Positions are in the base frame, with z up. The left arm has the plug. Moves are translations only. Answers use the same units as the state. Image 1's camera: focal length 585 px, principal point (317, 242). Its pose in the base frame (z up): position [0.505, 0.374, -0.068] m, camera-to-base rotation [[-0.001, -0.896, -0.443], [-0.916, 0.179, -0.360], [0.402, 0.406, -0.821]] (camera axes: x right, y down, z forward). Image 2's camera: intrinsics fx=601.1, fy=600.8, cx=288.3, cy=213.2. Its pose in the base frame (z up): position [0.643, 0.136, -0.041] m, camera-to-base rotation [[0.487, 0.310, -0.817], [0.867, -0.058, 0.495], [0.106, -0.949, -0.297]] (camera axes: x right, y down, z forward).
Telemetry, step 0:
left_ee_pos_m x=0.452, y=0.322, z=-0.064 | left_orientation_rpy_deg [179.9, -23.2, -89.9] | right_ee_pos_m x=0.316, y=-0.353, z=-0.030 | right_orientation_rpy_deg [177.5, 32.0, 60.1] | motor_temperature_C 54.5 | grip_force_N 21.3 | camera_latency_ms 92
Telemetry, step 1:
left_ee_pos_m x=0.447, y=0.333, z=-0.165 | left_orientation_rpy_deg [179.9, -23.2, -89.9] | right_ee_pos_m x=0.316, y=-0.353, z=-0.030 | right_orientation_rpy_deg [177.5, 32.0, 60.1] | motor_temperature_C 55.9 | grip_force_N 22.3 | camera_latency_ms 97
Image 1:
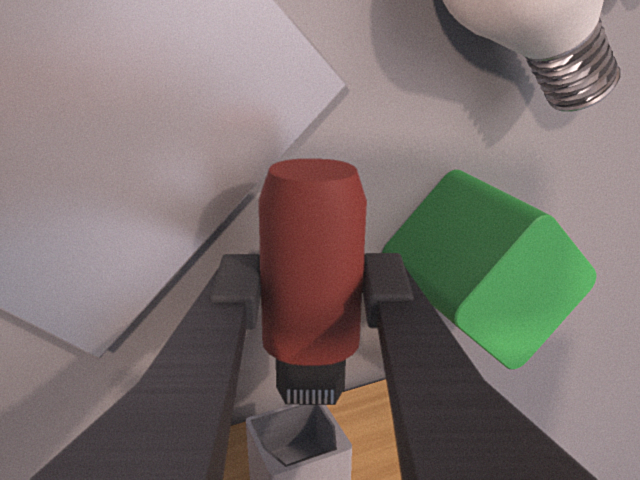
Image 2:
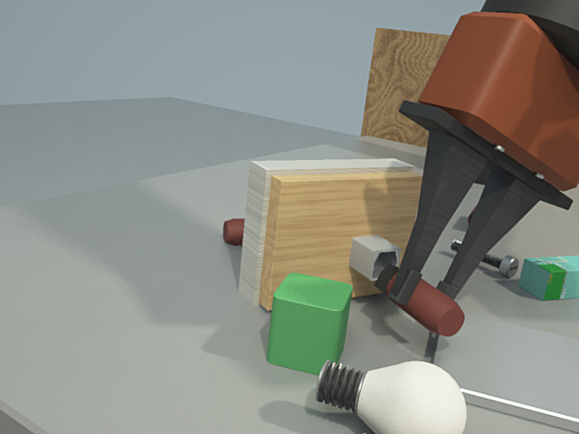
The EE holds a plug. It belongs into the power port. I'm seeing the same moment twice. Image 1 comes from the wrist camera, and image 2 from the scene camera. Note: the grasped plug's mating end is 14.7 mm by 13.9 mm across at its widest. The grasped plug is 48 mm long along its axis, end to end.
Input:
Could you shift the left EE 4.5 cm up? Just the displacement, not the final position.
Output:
x=0.000, y=0.000, z=0.045
